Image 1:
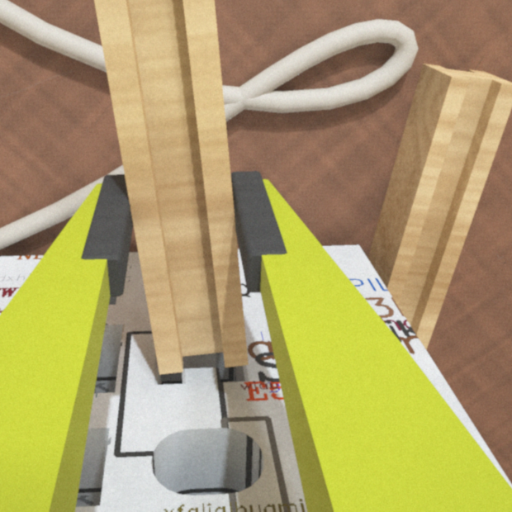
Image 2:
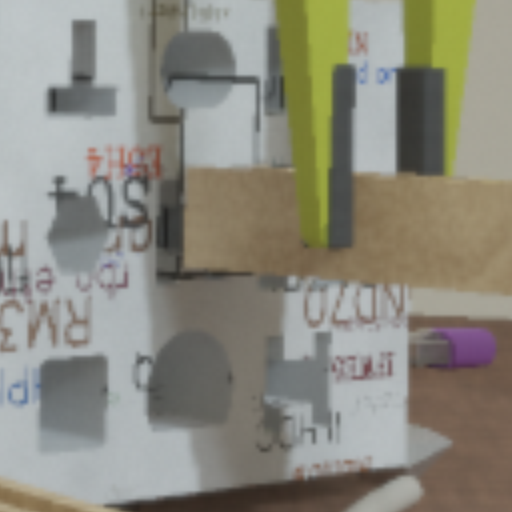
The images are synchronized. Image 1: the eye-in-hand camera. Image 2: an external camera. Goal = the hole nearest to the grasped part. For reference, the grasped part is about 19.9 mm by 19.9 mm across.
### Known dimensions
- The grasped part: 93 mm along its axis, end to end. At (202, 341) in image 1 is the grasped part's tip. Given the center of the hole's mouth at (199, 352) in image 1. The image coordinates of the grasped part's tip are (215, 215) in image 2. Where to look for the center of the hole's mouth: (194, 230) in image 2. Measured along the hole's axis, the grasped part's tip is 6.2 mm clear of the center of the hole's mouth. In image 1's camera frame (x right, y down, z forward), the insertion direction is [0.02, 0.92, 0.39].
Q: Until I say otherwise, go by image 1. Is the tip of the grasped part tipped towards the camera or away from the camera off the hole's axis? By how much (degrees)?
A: Away, 1°

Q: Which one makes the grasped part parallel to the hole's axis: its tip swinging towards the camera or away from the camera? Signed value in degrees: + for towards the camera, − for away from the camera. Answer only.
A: 1

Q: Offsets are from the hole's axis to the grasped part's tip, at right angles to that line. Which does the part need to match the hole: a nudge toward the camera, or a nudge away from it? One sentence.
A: It needs a nudge away from the camera.

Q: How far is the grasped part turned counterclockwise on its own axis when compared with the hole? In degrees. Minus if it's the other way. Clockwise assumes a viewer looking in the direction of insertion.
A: -1

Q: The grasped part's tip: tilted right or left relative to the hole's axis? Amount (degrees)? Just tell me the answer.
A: Right, 6°
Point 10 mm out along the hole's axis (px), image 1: (198, 318)
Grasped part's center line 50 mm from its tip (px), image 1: (175, 143)
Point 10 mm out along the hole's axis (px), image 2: (230, 235)
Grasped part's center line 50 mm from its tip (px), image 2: (427, 230)
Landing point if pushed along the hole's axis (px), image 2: (193, 213)
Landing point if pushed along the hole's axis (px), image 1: (202, 362)
